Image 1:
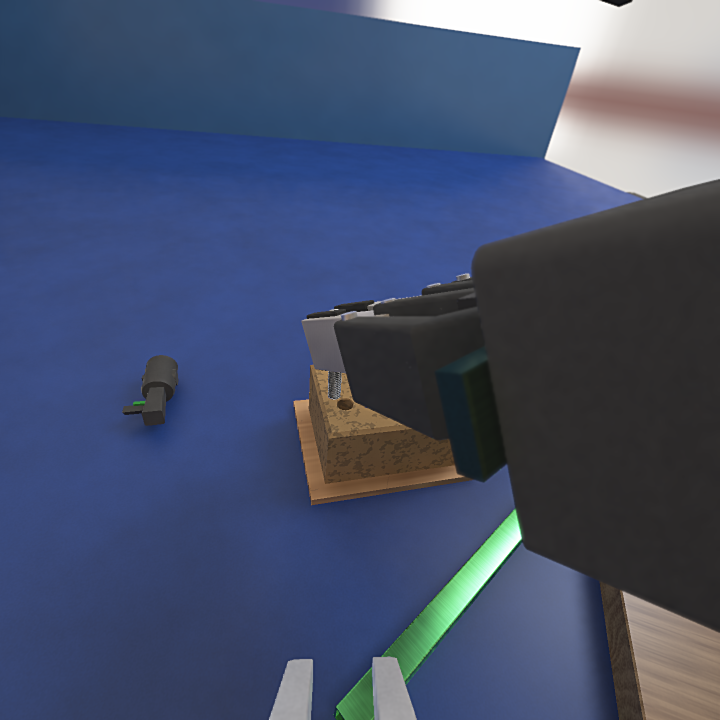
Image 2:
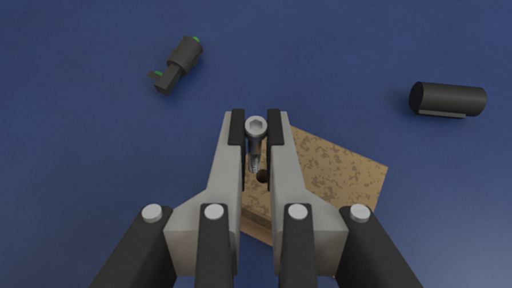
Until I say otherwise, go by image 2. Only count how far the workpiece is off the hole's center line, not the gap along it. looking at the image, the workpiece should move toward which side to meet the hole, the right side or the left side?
the right side

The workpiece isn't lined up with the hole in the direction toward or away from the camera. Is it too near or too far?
Too far

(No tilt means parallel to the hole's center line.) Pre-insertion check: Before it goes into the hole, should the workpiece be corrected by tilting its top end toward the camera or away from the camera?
Its top end should be tilted 5° toward the camera.

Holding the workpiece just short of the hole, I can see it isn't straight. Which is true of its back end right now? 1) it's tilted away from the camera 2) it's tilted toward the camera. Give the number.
1

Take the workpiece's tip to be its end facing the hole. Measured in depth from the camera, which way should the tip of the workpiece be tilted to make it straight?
Away from the camera
